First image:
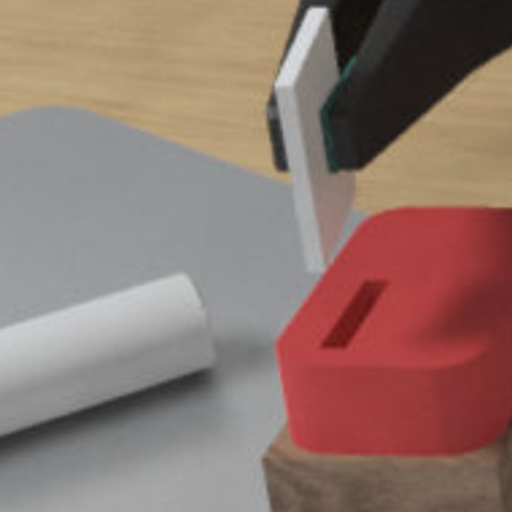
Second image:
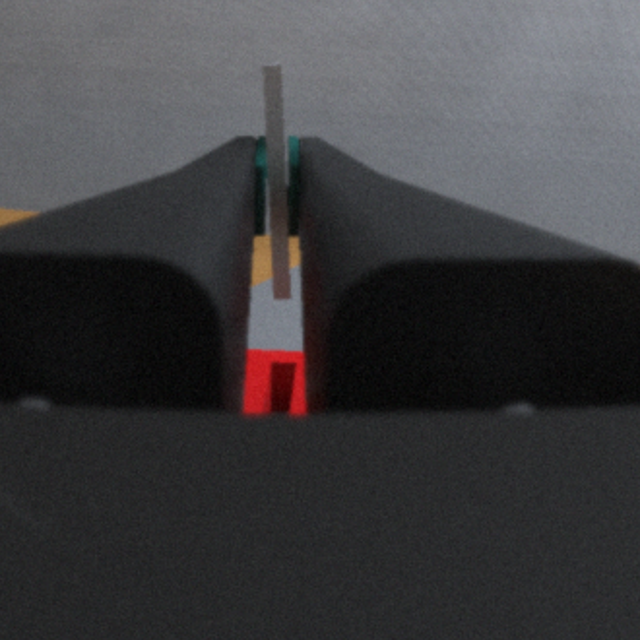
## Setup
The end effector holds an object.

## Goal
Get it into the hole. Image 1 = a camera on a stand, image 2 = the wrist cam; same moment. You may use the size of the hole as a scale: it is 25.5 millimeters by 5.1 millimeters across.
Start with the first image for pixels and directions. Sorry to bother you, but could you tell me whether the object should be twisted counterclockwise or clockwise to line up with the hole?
Clockwise

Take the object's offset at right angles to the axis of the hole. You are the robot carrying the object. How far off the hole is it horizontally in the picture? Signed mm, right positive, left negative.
-1.6 mm

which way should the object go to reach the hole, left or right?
right

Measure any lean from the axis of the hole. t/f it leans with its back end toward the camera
true

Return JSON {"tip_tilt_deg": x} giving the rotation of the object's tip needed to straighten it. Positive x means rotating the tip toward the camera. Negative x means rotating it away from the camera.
{"tip_tilt_deg": 11}

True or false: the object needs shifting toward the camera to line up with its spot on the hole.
False

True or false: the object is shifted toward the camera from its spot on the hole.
True
